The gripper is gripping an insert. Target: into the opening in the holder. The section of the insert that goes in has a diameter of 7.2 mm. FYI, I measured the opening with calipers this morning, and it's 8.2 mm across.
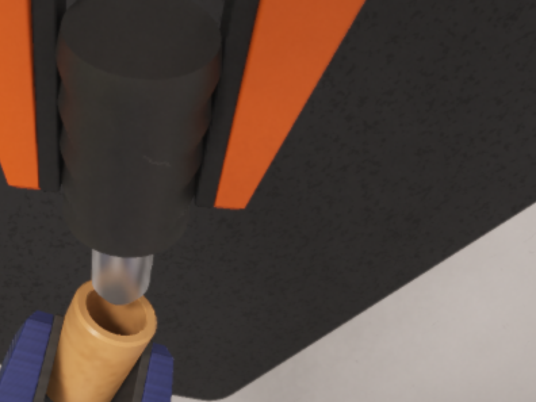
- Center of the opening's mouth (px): (117, 309)
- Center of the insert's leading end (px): (119, 289)
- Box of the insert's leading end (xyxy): [100, 273, 138, 305]
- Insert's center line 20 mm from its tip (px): (129, 174)
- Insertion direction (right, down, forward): [-0.38, 0.65, 0.66]
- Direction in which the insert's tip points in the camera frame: [-0.08, 0.56, 0.83]
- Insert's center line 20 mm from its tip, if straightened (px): (187, 163)
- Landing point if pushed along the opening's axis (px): (114, 299)
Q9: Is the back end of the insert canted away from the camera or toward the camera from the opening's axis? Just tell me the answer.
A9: Toward
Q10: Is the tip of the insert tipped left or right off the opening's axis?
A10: Right
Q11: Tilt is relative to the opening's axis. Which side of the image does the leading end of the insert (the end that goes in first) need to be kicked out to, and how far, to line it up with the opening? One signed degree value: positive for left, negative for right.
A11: 13°
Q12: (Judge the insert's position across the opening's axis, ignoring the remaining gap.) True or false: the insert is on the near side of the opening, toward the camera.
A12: False
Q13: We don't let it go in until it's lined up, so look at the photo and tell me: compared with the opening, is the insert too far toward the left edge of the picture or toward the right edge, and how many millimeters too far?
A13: Toward the left edge, 0.9 mm
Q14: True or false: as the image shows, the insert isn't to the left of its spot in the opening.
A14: False
